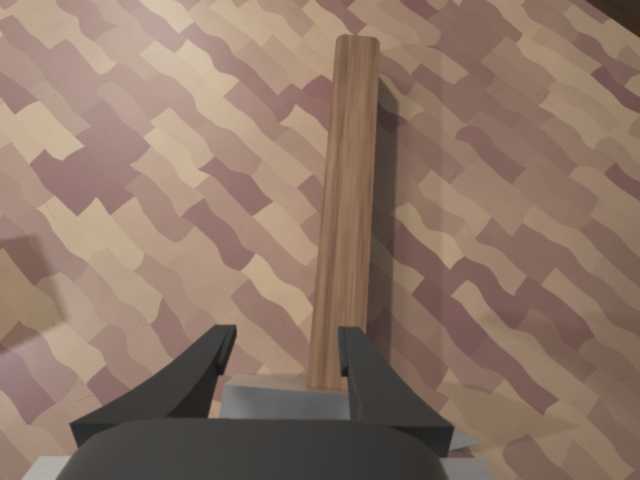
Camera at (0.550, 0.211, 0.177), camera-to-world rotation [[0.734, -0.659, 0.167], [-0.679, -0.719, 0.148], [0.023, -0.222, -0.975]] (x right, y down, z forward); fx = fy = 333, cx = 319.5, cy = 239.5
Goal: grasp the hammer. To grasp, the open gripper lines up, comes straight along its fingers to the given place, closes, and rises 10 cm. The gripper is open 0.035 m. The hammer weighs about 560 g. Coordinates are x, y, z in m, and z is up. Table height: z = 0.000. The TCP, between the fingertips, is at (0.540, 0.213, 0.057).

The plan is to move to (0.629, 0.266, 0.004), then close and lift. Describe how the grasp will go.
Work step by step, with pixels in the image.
Open fingertips: (318, 145) and (379, 147)
Their height above the table: 0.004 m
Way in: clear.
The fingers overlap it by 0.022 m from their tips.
Width at the pads: 0.025 m
Once gripped, the pads press on it head-on.
Weight: about 560 g
Center of mass: (325, 392)
That's more twist than the pads can resist.
Answer: It swings in the fingers, since they grip too far from its center of mass.

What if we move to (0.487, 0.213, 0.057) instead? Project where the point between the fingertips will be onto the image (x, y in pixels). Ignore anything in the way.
(164, 445)

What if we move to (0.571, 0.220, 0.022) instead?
(332, 269)
